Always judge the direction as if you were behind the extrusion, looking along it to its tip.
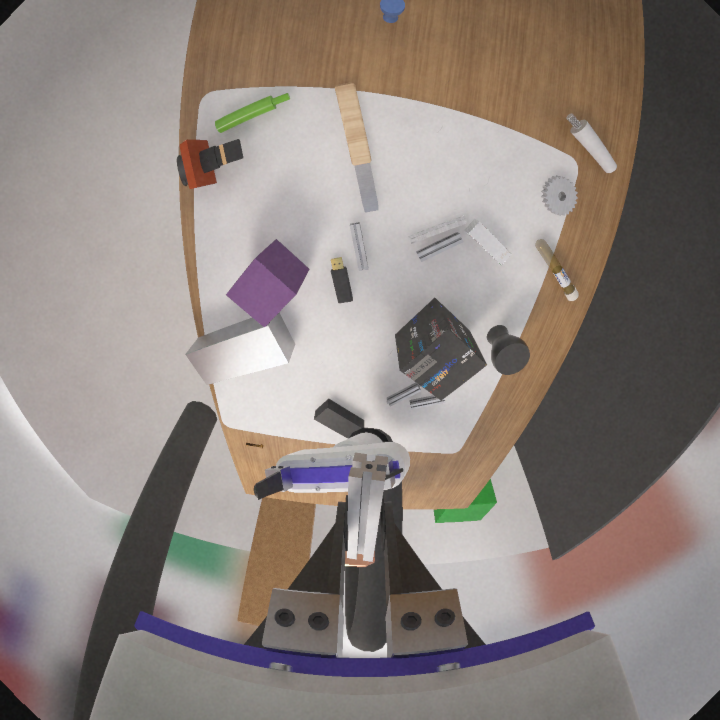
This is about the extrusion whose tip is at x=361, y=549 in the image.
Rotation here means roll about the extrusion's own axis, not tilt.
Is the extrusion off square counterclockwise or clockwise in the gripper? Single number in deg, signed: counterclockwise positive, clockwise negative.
-9
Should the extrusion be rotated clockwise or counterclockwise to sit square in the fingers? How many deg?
9° counterclockwise
